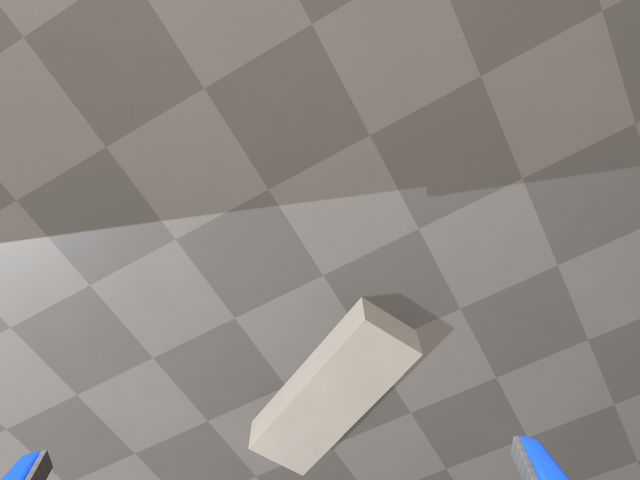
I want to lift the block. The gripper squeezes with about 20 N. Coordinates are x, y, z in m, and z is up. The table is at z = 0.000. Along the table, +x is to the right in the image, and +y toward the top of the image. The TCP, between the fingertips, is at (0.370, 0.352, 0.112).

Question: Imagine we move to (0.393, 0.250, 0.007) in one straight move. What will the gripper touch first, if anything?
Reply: Nothing
